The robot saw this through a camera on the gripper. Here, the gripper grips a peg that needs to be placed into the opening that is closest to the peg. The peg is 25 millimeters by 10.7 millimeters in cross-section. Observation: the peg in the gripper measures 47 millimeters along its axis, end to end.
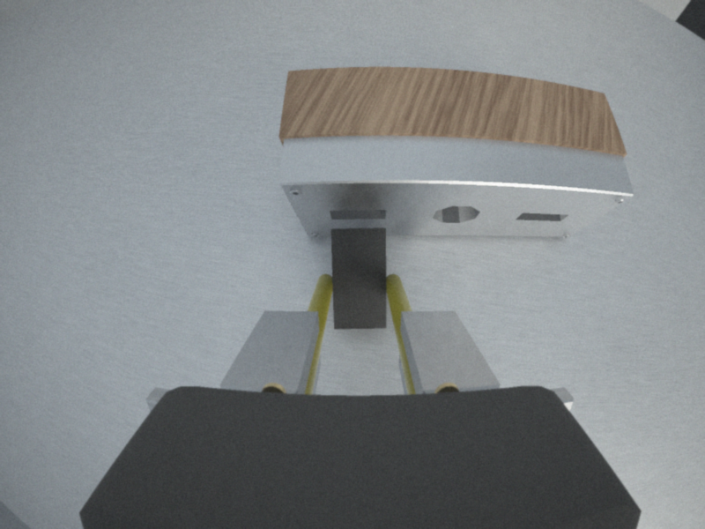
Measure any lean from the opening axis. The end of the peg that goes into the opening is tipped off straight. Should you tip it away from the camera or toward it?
away

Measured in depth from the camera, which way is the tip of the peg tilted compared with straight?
Toward the camera

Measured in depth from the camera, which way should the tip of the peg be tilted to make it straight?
Away from the camera

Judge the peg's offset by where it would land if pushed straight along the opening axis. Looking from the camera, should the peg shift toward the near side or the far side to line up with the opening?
Near side
